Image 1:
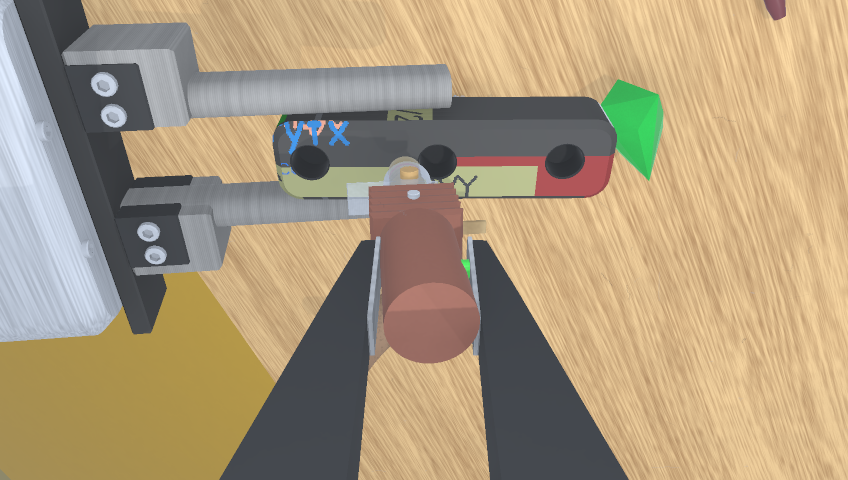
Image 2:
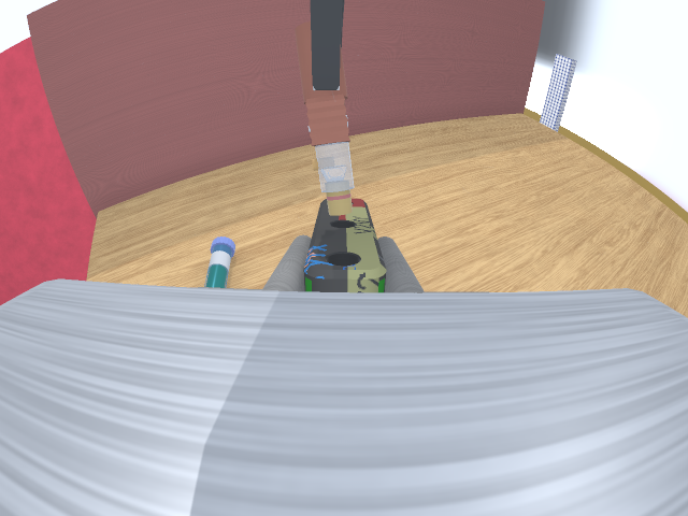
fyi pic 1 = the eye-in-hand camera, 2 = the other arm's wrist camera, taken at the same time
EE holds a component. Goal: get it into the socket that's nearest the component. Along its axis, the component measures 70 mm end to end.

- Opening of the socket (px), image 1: (437, 162)
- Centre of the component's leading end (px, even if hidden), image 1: (404, 171)
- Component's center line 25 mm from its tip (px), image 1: (411, 210)
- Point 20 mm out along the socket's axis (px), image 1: (438, 200)
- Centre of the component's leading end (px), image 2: (340, 213)
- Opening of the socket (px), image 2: (342, 223)
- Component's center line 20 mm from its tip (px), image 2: (333, 159)
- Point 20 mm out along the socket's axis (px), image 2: (343, 174)
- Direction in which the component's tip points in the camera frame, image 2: [0.13, 0.94, 0.31]
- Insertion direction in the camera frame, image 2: [-0.02, 0.92, 0.39]
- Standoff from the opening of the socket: 7 mm
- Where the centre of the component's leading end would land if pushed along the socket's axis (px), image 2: (340, 230)
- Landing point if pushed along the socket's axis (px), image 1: (405, 159)
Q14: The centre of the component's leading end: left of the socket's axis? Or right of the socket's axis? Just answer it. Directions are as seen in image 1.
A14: Left
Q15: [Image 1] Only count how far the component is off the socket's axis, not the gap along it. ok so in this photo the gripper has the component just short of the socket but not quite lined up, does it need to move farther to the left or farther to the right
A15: farther to the right
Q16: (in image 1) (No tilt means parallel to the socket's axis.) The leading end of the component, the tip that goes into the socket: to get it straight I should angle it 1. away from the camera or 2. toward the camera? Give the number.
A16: 2
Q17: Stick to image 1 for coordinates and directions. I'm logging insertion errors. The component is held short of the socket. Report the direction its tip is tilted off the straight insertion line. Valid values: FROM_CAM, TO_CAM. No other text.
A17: FROM_CAM
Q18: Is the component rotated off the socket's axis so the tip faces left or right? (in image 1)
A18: Left
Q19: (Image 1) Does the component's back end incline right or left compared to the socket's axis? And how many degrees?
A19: 5 degrees right
